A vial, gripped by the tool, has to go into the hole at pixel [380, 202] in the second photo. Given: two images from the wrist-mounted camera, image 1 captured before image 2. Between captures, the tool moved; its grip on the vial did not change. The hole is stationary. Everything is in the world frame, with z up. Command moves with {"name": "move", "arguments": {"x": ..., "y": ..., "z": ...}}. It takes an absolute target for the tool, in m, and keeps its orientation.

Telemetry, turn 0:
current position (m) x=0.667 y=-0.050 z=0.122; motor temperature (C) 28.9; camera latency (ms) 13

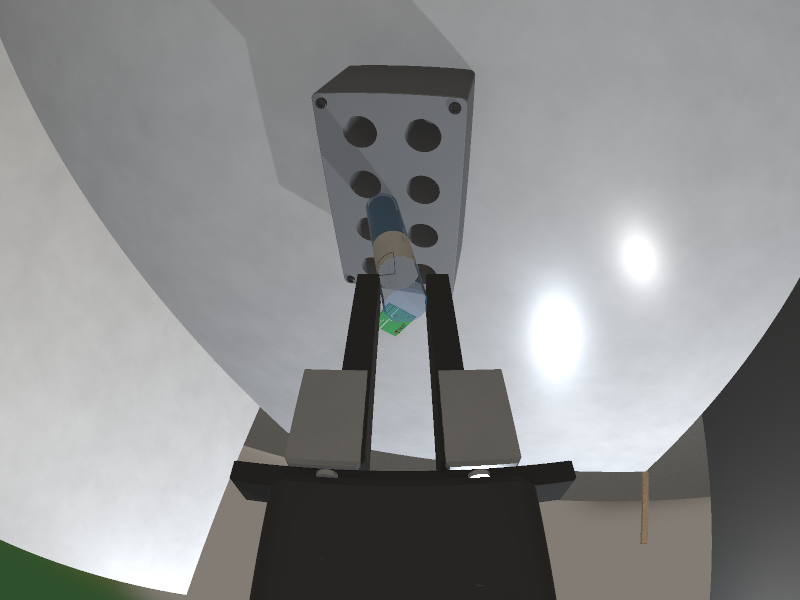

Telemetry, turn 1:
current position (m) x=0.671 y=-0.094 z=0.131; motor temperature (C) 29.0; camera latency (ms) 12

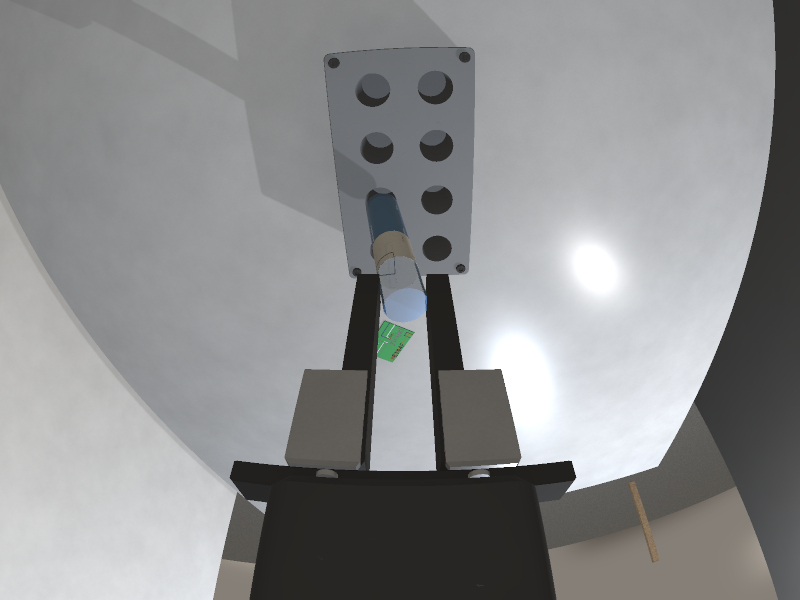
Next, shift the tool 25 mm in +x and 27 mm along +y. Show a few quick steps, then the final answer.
Now at x=0.671 y=-0.094 z=0.131
Move by x=0.025 y=0.027 z=0.000
x: 0.671 + 0.025 = 0.696
y: -0.094 + 0.027 = -0.067
z: 0.131 + 0.000 = 0.131
=> {"name": "move", "arguments": {"x": 0.696, "y": -0.067, "z": 0.131}}
